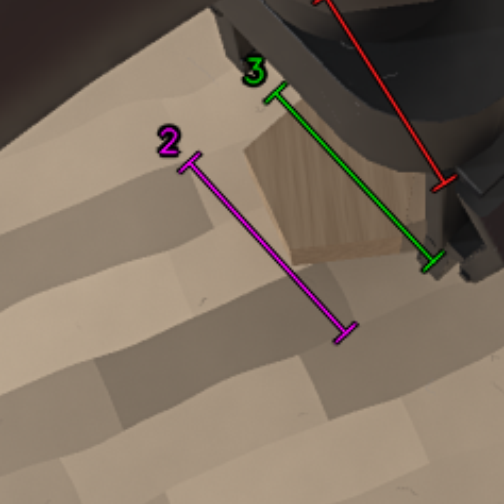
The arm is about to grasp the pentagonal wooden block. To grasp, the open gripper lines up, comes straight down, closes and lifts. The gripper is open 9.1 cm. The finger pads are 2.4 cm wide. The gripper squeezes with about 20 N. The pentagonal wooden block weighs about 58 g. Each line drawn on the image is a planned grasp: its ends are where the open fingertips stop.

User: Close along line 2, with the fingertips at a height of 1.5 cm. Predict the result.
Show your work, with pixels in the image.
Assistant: Open fingertips: [189, 162] and [345, 333]
Way in: clear.
The fingers overlap it by 1.6 cm from their tips.
They meet a corner or a slope.
That's too steep for friction to hold.
Answer: It slips out as the fingers close.
